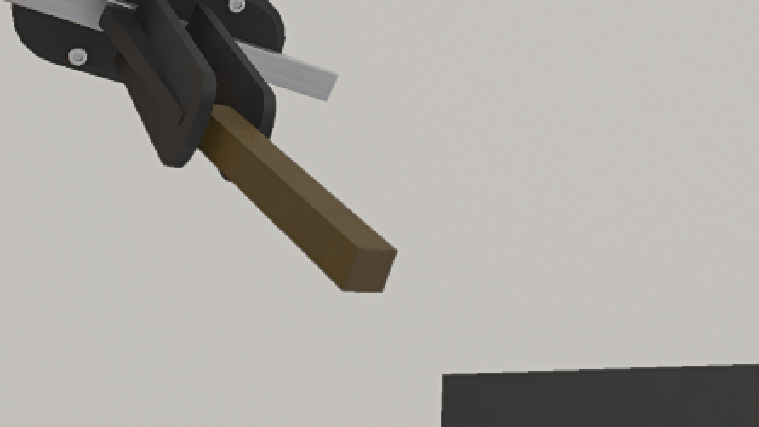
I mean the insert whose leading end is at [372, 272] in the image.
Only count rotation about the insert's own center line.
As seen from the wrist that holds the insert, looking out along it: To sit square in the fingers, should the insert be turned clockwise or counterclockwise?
counterclockwise
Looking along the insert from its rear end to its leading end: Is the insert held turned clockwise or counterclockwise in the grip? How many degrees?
clockwise, 4°
